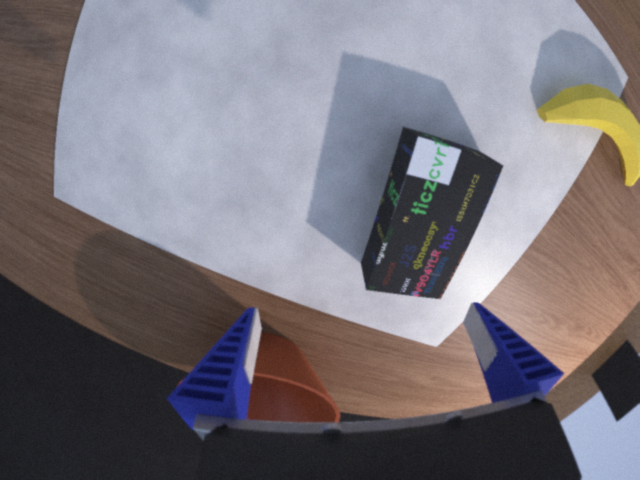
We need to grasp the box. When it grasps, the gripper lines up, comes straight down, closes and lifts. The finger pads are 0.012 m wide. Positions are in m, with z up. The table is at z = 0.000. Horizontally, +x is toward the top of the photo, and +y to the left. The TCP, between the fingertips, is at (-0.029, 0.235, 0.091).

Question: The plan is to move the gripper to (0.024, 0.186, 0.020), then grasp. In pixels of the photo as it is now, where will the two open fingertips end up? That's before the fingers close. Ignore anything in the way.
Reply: (365, 144) and (506, 156)

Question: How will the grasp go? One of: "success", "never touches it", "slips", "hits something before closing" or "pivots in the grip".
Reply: success

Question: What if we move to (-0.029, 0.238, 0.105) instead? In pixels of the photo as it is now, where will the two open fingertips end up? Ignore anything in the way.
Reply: (244, 344) and (470, 336)

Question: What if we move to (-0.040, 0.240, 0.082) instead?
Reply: (253, 320) and (442, 317)

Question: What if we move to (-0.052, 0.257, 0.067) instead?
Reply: (230, 314) and (399, 314)

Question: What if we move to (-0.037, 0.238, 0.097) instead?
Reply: (252, 343) and (458, 337)

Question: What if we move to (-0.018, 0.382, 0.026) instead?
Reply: (81, 224) and (182, 221)

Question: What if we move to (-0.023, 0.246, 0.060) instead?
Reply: (244, 261) and (426, 260)

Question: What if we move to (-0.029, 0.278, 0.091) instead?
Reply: (165, 312) and (371, 318)

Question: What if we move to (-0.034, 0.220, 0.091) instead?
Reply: (297, 327) and (490, 317)
